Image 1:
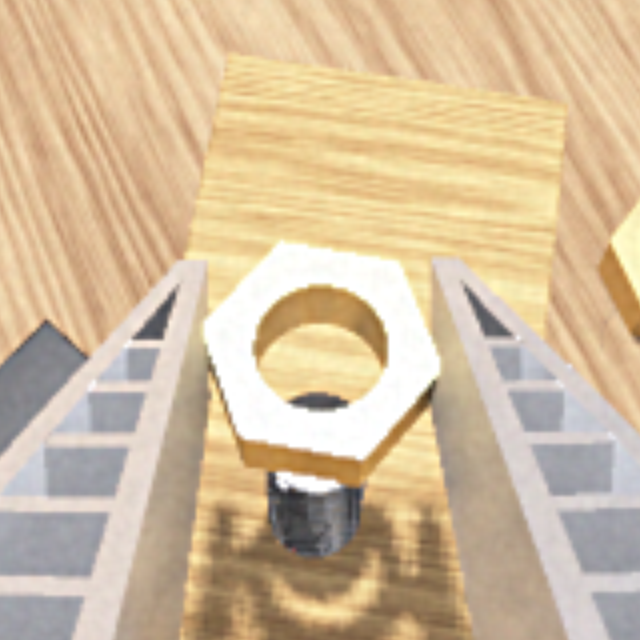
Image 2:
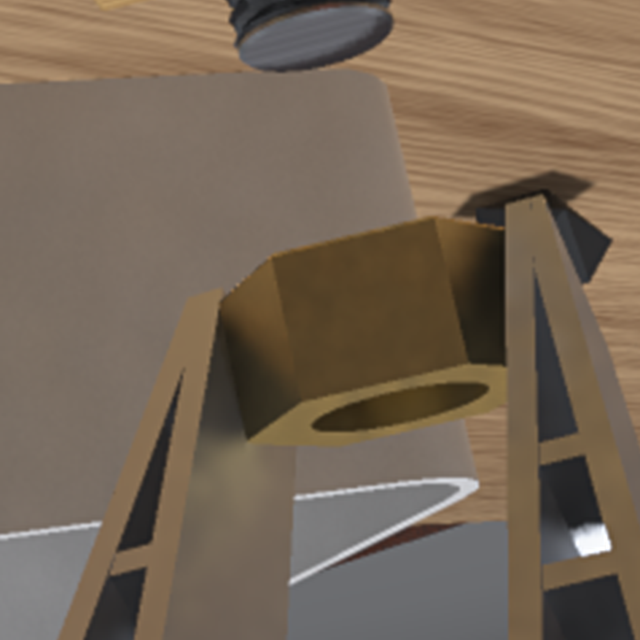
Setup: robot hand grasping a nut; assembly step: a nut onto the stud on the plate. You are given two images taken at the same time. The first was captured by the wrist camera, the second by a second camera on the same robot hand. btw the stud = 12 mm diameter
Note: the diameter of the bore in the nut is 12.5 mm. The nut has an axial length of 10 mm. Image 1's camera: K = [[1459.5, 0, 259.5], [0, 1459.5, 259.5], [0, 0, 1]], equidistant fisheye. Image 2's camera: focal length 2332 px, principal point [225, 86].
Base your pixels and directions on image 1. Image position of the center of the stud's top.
[316, 441]

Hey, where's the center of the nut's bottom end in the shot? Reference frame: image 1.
[319, 384]

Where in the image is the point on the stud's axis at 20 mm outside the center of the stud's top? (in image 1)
[319, 380]

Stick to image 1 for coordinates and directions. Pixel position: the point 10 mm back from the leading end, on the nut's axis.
[321, 348]

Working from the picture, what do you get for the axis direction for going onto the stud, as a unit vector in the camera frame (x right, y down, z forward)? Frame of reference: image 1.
[0.03, 0.41, 0.91]

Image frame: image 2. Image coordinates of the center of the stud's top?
[317, 43]

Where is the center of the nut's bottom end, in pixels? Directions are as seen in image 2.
[368, 265]

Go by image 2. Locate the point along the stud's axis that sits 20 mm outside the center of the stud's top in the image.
[377, 310]

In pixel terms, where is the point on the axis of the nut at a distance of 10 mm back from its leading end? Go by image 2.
[399, 405]

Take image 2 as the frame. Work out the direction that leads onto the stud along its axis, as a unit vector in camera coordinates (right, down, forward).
[-0.19, -0.93, 0.33]

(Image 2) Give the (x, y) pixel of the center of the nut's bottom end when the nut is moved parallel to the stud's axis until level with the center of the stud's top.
[319, 46]

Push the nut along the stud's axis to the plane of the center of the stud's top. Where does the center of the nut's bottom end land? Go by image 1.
[318, 434]

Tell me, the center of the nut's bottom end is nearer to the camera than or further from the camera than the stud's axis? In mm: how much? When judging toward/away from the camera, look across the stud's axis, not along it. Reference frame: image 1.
Further, 1 mm
